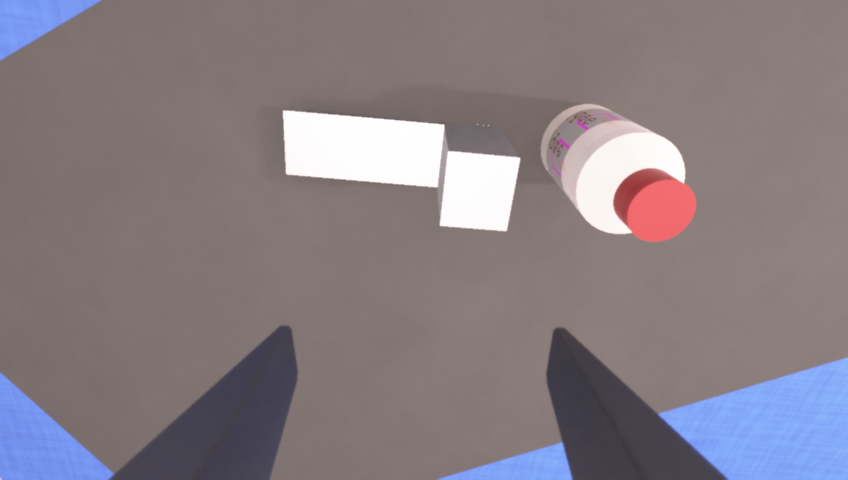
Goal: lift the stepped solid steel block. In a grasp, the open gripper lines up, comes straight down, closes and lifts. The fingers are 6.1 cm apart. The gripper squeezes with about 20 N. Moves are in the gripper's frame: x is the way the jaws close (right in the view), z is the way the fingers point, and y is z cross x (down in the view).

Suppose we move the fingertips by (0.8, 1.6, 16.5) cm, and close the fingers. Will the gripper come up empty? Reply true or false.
true

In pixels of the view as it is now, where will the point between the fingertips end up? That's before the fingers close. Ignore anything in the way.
(437, 185)

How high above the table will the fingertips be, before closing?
3.3 cm

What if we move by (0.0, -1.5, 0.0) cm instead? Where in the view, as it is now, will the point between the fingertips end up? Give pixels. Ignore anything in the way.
(422, 299)

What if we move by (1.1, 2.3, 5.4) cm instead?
(452, 304)
